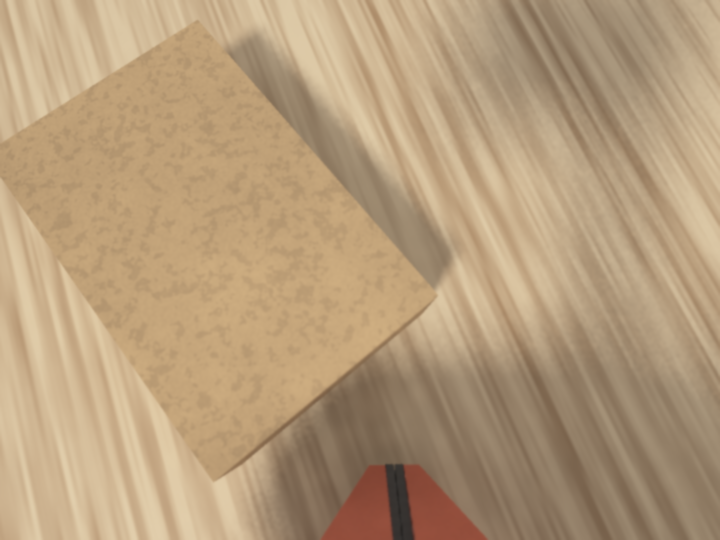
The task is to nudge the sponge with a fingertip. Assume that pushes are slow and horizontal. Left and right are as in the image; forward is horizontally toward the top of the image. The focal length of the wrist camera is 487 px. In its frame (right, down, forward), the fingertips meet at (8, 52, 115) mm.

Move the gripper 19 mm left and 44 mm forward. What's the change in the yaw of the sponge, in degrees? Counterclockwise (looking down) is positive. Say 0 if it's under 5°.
8

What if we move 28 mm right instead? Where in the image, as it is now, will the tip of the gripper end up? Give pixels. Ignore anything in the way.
(512, 490)

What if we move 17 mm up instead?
(399, 506)
